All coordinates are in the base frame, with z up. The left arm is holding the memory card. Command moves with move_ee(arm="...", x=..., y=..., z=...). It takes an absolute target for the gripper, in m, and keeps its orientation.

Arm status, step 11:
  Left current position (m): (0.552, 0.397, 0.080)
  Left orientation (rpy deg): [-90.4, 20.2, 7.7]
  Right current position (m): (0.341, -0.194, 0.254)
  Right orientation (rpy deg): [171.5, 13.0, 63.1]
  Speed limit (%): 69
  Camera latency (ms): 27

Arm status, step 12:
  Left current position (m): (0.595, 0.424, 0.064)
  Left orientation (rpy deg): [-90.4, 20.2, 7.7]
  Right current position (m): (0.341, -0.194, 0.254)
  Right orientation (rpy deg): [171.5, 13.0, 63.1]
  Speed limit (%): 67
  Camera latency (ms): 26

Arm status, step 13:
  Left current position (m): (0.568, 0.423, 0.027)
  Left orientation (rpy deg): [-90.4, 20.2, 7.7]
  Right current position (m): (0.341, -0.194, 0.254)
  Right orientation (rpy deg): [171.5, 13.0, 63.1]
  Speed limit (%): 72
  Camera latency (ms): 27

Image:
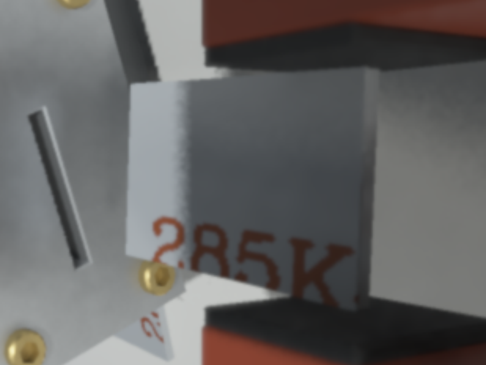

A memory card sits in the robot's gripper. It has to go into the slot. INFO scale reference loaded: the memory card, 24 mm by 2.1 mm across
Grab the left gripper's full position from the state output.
(0.568, 0.423, 0.027)
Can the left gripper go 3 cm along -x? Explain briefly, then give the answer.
Now at (0.568, 0.423, 0.027)
Move by (-0.030, 0.000, 0.000)
x: 0.568 - 0.030 = 0.538
y: 0.423 + 0.000 = 0.423
z: 0.027 + 0.000 = 0.027
=> move_ee(arm="left", x=0.538, y=0.423, z=0.027)
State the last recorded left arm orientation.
[-90.4, 20.2, 7.7]
